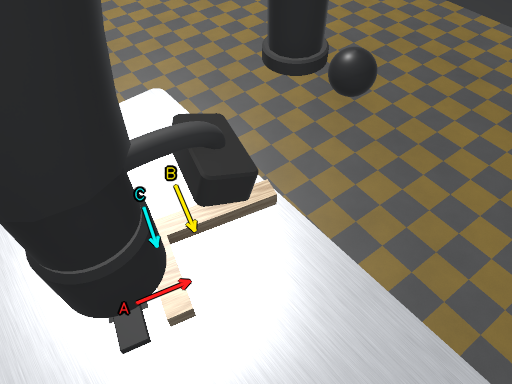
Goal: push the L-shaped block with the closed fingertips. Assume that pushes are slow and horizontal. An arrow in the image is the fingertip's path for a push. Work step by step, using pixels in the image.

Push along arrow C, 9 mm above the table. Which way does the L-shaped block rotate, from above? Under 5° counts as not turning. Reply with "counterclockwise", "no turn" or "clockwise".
Center of mass: (196, 235)
Path: (144, 208) to (156, 245)
Looking along the push, its line passes 34 mm right of the center of mass.
Pushing on the right turns it counterclockwise.
Answer: counterclockwise
